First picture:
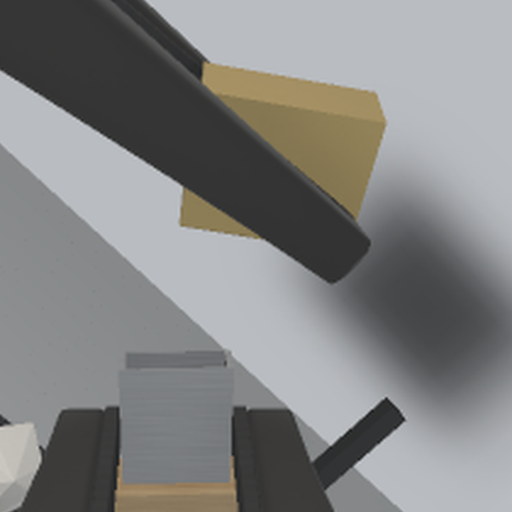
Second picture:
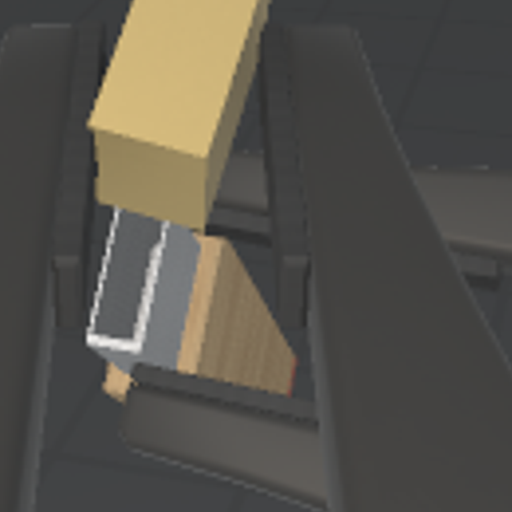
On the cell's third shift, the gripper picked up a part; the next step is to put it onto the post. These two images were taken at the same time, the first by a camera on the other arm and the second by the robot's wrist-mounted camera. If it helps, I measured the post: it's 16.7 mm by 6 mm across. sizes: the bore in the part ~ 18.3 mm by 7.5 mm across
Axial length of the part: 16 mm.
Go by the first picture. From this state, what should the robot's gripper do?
Tilt the part's rear end 9° left and 8° away from the camera, pivoting on its leading end. Roll it 4° counterclockwise, as seen from its rear end. Move the part 11.2 mm left and 6.9 mm away from the camera. Then slide it straight on.

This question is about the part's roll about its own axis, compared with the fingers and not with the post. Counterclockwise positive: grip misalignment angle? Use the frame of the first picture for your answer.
-17°

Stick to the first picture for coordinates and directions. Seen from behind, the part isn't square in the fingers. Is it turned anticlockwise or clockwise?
clockwise

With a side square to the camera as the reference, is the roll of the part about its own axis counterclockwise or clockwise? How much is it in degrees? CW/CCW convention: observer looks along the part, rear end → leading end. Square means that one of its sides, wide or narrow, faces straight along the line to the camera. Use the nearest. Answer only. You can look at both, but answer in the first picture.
7° counterclockwise
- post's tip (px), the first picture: (175, 359)
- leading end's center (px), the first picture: (262, 222)
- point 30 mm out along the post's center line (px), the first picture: (175, 149)
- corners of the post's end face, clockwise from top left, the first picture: (118, 351), (230, 349), (234, 368), (118, 370)
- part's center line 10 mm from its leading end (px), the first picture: (280, 145)
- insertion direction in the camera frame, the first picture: [0.00, 0.84, 0.55]
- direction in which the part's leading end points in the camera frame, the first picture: [-0.15, 0.74, 0.65]
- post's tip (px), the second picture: (129, 271)
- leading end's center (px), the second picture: (183, 119)
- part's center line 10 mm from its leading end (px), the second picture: (183, 69)
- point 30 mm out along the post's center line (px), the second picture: (59, 193)
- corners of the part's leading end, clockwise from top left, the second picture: (165, 13), (264, 39), (203, 233), (98, 203)
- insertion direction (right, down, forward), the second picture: [0.17, 0.32, 0.93]
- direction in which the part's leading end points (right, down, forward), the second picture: [0.00, 0.43, 0.90]
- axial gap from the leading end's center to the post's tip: 22.9 mm
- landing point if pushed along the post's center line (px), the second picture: (219, 188)
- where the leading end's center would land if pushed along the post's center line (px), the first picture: (253, 383)

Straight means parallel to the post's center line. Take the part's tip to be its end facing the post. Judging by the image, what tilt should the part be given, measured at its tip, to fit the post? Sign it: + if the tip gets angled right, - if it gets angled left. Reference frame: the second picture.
10°
